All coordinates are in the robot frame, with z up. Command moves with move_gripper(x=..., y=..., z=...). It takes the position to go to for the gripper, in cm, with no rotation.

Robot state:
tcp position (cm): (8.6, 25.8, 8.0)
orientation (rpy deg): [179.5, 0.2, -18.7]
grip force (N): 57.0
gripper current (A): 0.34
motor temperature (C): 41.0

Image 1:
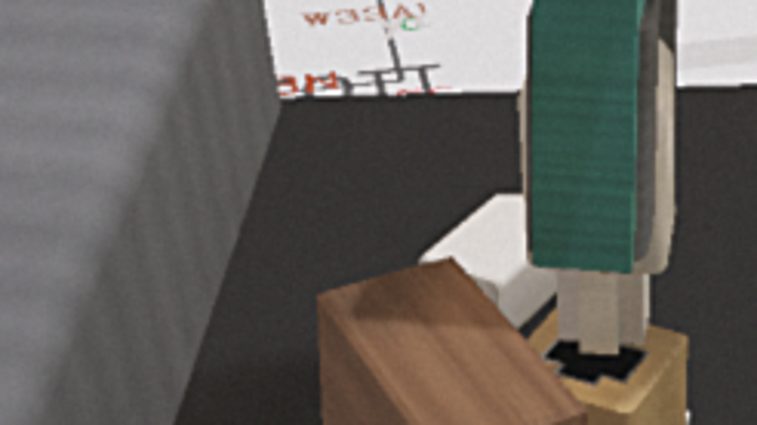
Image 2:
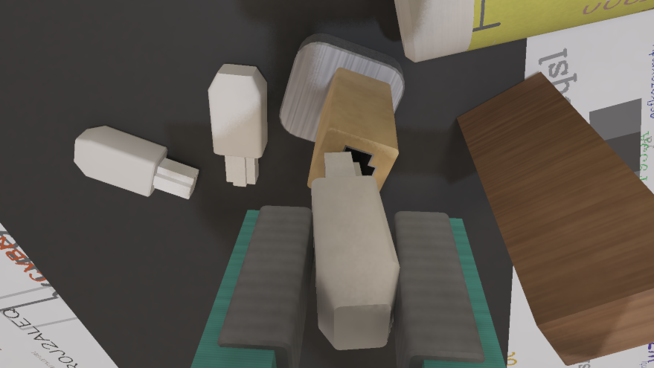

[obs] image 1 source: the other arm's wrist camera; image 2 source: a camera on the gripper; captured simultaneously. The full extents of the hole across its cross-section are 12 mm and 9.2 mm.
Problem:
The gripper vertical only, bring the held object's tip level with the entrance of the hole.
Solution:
move_gripper(x=8.6, y=25.8, z=7.8)
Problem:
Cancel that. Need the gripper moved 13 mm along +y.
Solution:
move_gripper(x=8.6, y=27.1, z=8.0)
